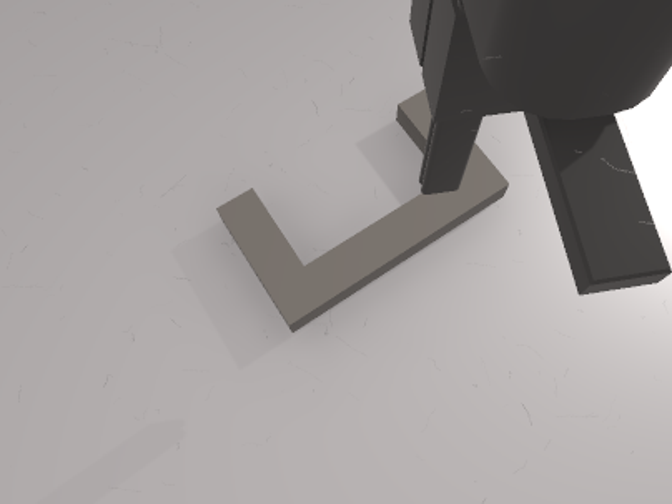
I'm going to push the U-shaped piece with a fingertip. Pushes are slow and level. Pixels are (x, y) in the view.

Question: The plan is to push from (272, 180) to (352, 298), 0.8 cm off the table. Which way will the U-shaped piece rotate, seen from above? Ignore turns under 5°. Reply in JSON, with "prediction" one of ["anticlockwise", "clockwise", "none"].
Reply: {"prediction": "anticlockwise"}
